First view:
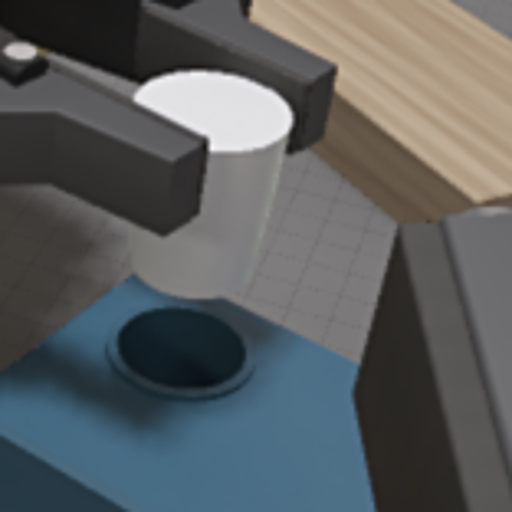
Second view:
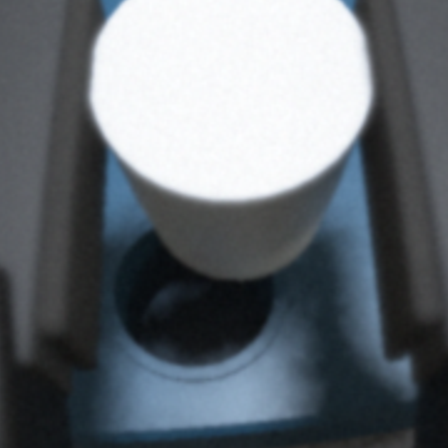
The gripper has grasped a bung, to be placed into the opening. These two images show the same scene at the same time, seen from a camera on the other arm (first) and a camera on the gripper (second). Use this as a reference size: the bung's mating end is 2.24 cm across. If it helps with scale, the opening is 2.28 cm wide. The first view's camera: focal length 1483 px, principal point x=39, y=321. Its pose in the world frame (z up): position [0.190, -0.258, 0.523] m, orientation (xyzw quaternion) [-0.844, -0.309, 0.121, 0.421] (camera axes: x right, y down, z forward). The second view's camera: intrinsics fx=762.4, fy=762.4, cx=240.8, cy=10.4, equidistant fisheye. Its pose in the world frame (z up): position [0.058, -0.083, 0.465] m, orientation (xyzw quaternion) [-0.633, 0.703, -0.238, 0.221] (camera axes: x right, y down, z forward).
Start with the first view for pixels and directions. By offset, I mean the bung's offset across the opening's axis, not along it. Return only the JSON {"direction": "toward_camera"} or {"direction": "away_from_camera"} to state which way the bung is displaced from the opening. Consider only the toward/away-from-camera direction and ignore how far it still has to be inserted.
{"direction": "toward_camera"}
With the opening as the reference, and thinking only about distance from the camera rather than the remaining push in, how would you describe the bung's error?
Closer to the camera than the target
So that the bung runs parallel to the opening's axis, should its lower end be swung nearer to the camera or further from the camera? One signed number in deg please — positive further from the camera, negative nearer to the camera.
1
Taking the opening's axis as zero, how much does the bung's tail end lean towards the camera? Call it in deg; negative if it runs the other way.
-1
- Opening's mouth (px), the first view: x=181, y=347
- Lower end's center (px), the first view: x=191, y=262
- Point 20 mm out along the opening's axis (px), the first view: x=195, y=254
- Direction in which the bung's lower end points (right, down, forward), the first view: [-0.05, 0.79, 0.61]
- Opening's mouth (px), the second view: x=194, y=289
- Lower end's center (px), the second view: x=236, y=198
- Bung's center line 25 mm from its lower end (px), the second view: x=231, y=86
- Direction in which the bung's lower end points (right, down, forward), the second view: [0.01, 0.60, 0.80]
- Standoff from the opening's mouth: 23.4 mm
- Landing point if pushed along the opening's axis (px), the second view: x=239, y=264
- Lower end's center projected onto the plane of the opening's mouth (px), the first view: x=174, y=373
